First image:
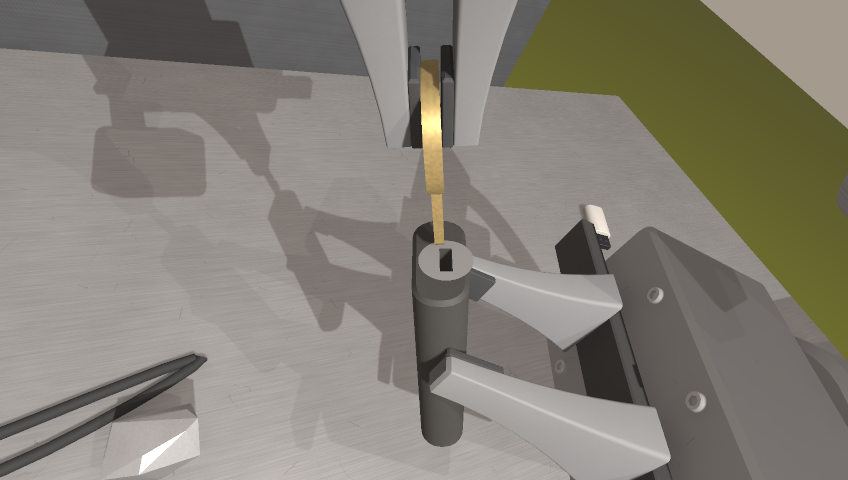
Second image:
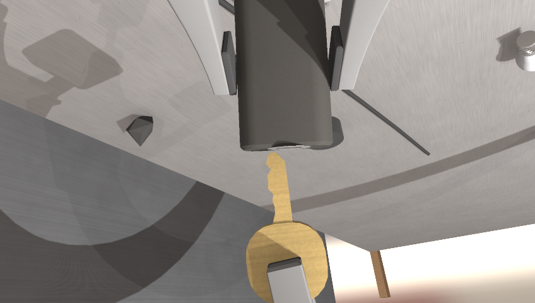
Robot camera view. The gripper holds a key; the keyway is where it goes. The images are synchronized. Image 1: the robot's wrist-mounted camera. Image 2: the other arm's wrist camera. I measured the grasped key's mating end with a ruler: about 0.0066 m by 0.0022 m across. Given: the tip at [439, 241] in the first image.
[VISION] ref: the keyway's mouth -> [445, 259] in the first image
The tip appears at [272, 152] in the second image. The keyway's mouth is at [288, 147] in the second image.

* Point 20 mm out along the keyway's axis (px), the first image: [445, 190]
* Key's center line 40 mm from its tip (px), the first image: [430, 91]
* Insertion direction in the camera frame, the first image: [0.03, 0.72, 0.69]
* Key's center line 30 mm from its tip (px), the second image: [285, 254]
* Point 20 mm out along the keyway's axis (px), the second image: [292, 217]
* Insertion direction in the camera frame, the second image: [-0.05, -1.00, 0.07]
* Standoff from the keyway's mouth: 1 mm
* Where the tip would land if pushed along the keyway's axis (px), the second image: [272, 149]
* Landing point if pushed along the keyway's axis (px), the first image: [439, 244]

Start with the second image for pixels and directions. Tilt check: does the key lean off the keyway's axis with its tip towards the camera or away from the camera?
Towards

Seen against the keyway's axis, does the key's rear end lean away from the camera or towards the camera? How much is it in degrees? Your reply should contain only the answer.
Away, 2°

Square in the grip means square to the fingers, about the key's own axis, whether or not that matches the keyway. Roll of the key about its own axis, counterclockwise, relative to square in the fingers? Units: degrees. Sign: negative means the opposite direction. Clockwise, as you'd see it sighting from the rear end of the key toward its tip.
0

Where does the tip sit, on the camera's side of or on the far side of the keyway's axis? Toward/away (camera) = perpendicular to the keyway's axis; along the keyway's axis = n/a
Far side

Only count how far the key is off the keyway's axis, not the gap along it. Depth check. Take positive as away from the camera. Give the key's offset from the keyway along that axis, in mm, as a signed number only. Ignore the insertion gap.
+2

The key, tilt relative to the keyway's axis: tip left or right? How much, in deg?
Left, 5°

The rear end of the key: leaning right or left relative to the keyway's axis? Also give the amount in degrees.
Right, 5°

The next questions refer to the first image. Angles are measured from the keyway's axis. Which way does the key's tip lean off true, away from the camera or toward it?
Away
